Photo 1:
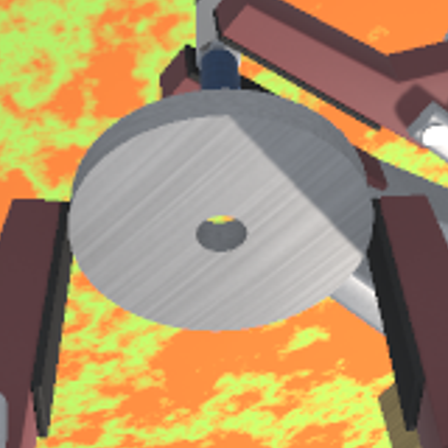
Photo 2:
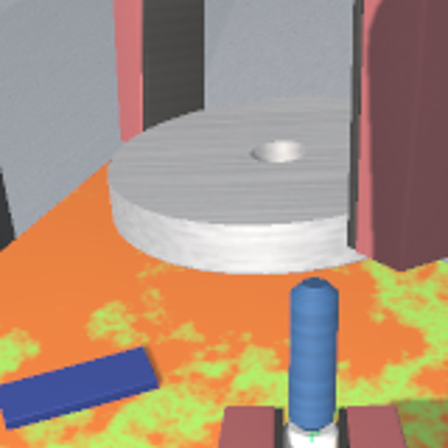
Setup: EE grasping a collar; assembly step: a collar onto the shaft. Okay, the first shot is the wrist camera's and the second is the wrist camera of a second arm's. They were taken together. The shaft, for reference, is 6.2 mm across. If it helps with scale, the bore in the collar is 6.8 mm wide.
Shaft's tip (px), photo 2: [314, 282]
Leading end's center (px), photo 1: [219, 204]
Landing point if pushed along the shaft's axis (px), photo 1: [217, 156]
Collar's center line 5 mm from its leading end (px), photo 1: [221, 230]

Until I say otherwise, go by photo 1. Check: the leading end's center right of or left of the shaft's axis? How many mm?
Left, 0.9 mm

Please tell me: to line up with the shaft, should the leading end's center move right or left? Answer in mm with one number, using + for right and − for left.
0.9
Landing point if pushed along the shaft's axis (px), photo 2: [281, 289]

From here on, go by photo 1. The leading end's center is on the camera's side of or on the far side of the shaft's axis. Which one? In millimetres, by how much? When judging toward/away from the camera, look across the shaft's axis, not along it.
Far side, 4.6 mm
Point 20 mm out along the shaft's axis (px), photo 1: [227, 212]

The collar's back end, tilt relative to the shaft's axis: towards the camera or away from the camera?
Away
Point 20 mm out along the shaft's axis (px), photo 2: [318, 129]
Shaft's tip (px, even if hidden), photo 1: [222, 130]

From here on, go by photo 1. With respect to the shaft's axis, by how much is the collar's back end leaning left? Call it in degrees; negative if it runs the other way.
-1
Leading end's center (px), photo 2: [282, 196]
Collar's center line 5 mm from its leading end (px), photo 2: [279, 157]
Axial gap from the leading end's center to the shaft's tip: 12.2 mm

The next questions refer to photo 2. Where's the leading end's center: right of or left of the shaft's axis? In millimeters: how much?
Left, 4.1 mm

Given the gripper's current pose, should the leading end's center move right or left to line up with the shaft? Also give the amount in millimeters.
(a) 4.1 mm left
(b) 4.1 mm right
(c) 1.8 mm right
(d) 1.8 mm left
b
